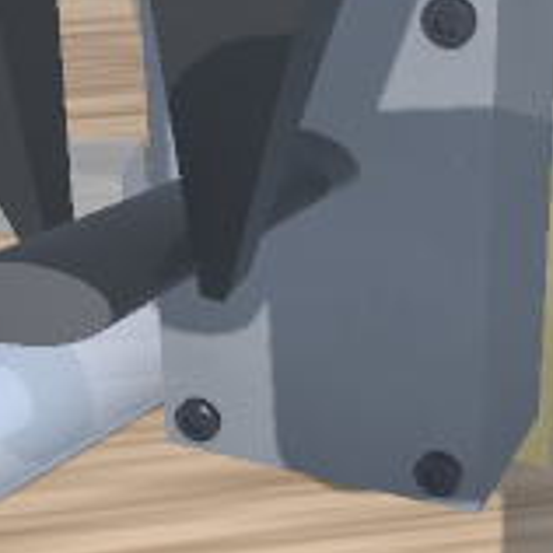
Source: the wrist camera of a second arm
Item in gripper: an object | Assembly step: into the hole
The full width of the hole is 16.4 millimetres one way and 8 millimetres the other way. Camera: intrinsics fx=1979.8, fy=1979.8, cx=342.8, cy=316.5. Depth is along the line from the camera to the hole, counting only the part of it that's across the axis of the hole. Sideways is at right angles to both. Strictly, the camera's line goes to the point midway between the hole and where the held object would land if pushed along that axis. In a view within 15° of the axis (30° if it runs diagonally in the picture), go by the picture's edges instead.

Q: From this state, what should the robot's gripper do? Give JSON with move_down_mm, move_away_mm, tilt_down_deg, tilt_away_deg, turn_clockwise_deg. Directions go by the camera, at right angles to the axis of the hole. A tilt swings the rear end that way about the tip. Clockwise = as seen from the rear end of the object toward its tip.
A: {"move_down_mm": 0.2, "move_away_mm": 1.6, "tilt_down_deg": 4, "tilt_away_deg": 22, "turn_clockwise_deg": 1}

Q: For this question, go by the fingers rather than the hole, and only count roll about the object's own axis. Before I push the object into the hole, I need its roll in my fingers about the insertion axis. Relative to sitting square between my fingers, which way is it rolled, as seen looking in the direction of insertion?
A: Counterclockwise

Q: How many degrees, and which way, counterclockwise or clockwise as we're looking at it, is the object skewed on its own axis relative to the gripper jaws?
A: 3.6 degrees counterclockwise
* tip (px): [270, 181]
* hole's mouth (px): [293, 159]
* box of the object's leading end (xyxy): [211, 154, 329, 208]
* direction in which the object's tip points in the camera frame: [0.18, -0.17, 0.97]
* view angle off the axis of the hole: 34.5 degrees
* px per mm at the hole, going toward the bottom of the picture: 8.1
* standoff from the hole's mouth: 9.0 mm
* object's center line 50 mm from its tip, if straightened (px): [62, 387]
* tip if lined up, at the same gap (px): [263, 190]
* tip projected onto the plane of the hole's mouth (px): [300, 151]
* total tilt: 22.6 degrees
